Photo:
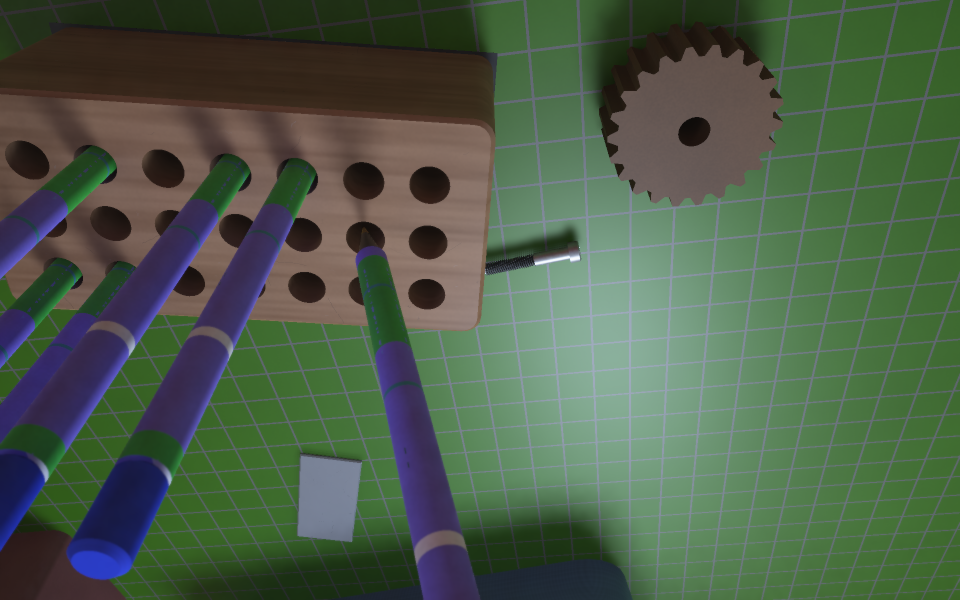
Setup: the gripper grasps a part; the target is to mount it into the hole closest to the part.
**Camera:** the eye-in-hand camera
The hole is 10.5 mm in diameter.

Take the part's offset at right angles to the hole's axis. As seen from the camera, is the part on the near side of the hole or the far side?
near

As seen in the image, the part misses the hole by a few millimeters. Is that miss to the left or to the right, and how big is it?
To the left, 1.1 mm

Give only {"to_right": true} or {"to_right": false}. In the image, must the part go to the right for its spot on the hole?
{"to_right": true}

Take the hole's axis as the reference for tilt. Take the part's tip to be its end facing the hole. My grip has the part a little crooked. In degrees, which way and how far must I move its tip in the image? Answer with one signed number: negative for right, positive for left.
-14°
